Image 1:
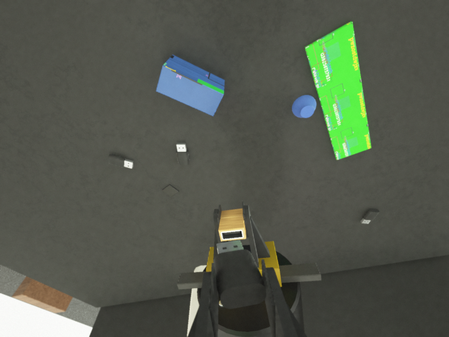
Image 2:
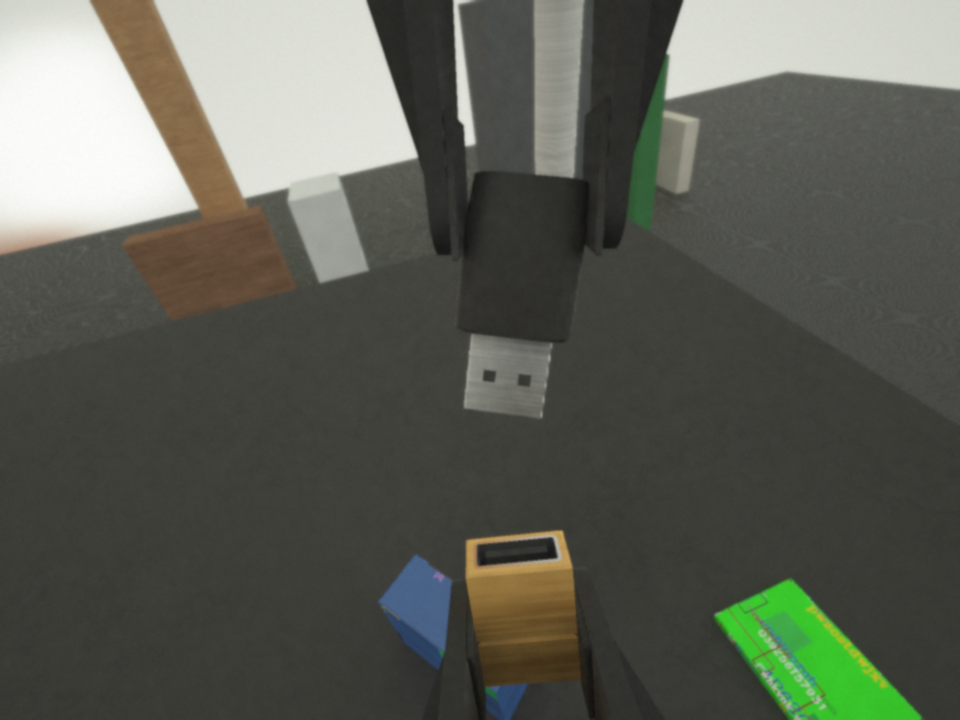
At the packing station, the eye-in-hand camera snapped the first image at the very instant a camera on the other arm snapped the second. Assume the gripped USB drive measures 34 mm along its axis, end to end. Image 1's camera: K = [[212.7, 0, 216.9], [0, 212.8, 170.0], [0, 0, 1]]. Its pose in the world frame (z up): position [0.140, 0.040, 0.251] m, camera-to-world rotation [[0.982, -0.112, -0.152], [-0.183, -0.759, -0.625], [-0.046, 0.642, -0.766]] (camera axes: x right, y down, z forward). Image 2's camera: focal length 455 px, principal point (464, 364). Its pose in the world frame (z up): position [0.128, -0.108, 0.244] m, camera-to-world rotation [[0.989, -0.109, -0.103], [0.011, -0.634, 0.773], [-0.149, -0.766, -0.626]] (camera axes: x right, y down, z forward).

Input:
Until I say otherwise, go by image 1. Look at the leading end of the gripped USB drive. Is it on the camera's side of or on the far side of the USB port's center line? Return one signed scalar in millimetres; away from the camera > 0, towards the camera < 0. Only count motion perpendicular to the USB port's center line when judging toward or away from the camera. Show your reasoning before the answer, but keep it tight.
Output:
Image 1: tip at (228, 245), USB port at (232, 234)
Image 2: tip at (502, 410), USB port at (516, 551)
Let g be the gap along the axis, d the offset away from image 1's camera, and s the offset to the right in image 1
s ≈ -1.4 mm
In image 1 it looks 5.3 mm out along the axis: 0.6 g + 0.8 d + 0.01 s = 5.3
In image 2 it looks 20.6 mm out along the axis: 0.75 g - 0.65 d - 0.16 s = 20.6
Solving: g = 20.0 mm, d = -8.3 mm
So: -8.3

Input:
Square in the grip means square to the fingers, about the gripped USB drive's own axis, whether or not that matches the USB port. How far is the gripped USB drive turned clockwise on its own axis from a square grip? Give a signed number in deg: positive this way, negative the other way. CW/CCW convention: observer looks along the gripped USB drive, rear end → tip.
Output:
-1

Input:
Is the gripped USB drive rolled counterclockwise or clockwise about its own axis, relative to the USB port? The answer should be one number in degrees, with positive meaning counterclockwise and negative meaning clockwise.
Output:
-5

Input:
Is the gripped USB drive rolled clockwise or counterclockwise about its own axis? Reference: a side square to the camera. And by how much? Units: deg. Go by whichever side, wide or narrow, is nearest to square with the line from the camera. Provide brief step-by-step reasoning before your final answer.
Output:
Across its tip, its midline runs from (217, 247) to (240, 243)
Square to the camera, that would run from (217, 249) to (240, 242)
So it's rolled about 9° clockwise
So: 9 degrees clockwise

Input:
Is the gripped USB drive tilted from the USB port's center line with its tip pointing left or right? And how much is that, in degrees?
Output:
11 degrees left

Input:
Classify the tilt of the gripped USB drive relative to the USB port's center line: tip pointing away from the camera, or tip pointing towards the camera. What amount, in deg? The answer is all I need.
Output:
11 degrees away
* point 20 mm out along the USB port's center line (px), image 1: (230, 259)
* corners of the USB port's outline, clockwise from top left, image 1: (221, 232), (241, 230), (242, 237), (223, 239)
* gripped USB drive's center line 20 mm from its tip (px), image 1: (236, 270)
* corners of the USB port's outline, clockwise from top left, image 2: (476, 544), (553, 536), (558, 559), (476, 566)
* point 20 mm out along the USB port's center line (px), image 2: (501, 436)
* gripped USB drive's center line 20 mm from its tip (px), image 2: (518, 281)
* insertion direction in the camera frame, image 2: [0.14, 0.94, 0.32]
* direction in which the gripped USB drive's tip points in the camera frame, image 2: [-0.10, 0.98, 0.19]
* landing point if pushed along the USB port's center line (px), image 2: (515, 515)
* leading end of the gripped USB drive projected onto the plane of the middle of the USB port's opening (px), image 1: (230, 222)
